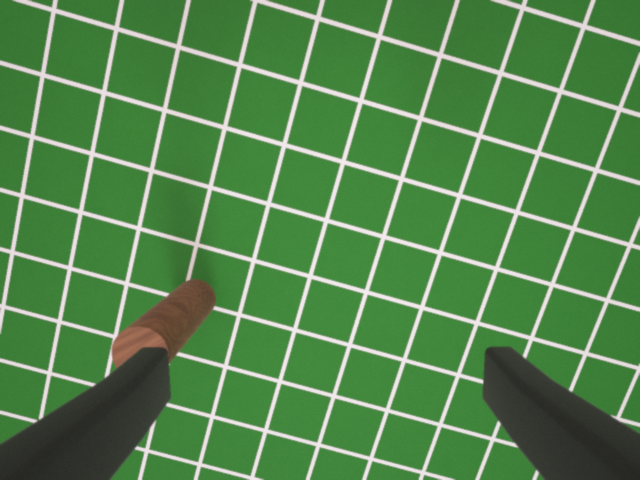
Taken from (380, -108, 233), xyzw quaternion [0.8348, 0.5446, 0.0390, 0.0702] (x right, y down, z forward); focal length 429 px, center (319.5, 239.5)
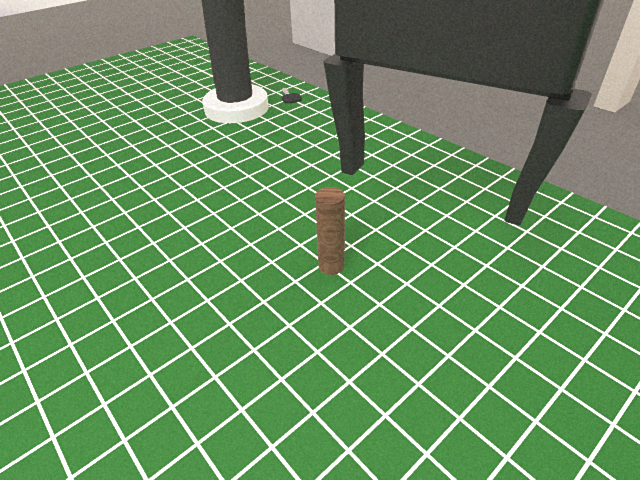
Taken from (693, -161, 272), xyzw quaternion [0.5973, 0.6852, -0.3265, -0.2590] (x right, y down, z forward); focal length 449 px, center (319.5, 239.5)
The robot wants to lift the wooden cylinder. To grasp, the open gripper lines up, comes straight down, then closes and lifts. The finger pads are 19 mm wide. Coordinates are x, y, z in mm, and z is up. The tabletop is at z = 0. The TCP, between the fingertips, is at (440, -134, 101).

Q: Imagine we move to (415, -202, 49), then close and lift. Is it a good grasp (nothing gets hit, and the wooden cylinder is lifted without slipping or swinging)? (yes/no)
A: yes

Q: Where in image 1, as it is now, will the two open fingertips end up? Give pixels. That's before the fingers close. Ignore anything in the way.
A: (51, 328) and (278, 328)
